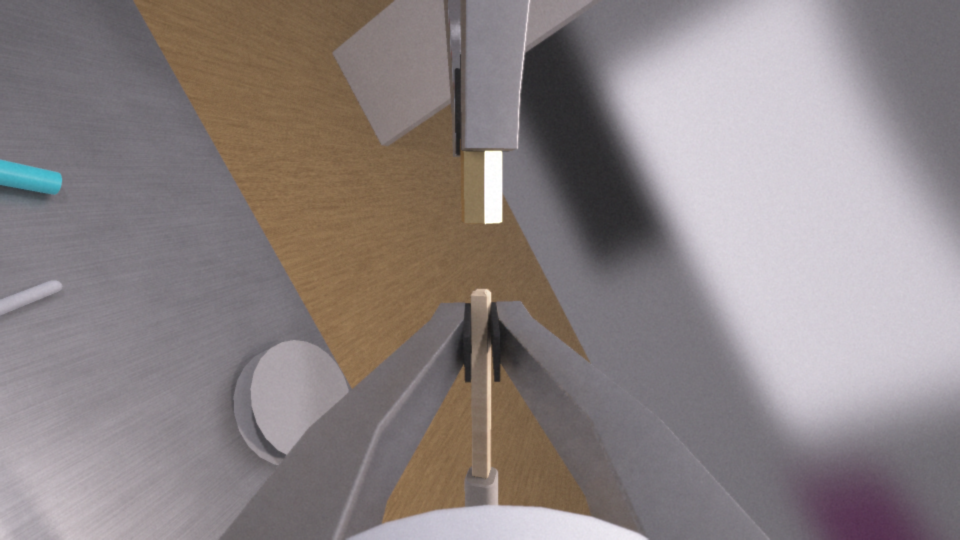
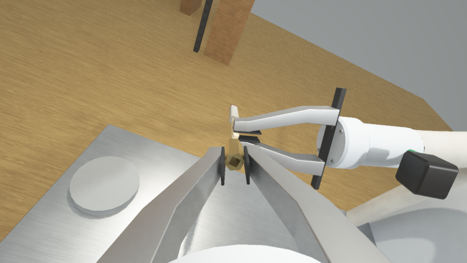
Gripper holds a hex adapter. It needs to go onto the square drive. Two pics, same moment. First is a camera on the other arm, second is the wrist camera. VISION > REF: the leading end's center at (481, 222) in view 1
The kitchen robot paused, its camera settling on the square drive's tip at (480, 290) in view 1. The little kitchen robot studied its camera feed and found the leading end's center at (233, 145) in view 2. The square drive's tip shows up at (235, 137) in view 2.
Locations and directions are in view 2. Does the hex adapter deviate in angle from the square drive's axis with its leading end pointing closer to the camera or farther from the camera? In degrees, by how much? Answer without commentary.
0°

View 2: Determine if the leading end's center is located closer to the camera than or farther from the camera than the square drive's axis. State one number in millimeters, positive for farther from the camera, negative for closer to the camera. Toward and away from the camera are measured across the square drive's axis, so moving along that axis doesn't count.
-0.5

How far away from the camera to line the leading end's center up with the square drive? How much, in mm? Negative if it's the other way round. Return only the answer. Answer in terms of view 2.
0.5

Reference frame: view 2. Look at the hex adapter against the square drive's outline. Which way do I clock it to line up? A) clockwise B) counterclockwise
B

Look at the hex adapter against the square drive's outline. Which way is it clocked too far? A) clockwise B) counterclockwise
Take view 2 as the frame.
A
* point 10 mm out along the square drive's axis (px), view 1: (480, 263)
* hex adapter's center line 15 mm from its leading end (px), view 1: (480, 179)
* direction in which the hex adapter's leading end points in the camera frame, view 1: [0.00, 0.98, 0.19]
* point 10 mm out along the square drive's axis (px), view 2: (235, 140)
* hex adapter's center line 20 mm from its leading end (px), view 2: (234, 154)
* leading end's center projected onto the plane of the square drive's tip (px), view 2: (233, 137)
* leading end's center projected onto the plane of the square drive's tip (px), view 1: (481, 288)
